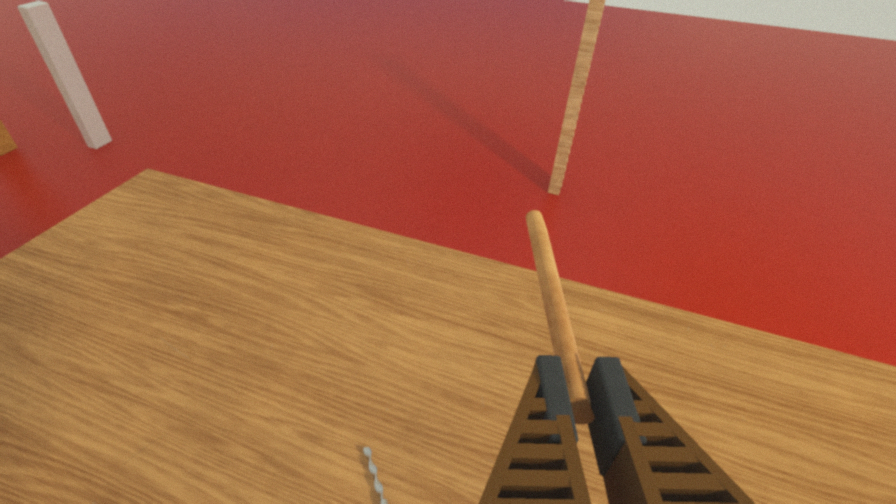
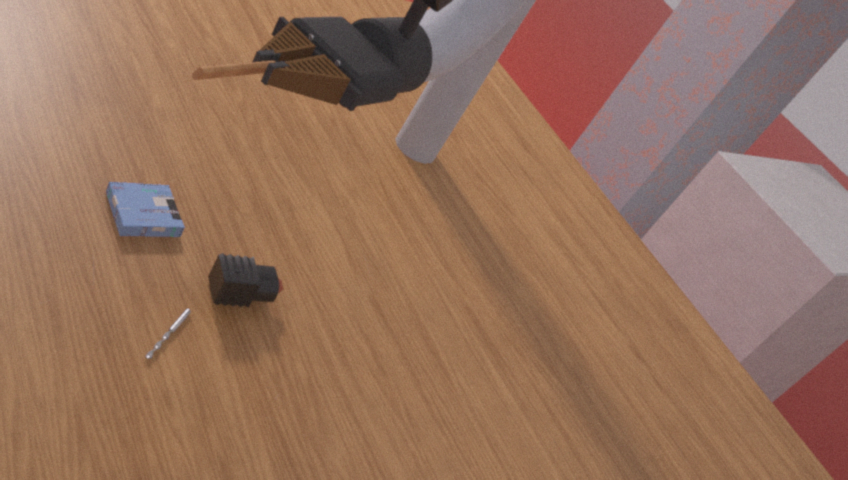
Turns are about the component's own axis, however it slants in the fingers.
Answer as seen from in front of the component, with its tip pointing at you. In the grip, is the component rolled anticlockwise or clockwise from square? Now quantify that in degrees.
clockwise, 24.5 deg
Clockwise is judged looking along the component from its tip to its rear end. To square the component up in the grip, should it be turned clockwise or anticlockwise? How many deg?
anticlockwise, 24.5 deg
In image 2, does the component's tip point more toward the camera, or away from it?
toward
